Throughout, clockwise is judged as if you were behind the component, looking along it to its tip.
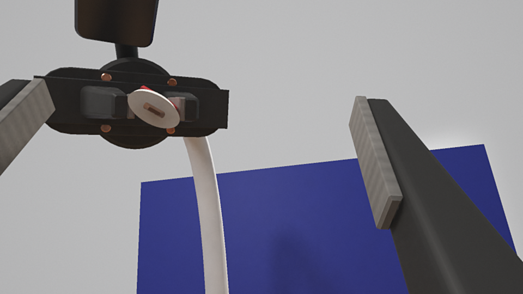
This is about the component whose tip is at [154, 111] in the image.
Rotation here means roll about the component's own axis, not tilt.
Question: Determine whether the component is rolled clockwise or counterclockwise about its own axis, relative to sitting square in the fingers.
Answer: counterclockwise
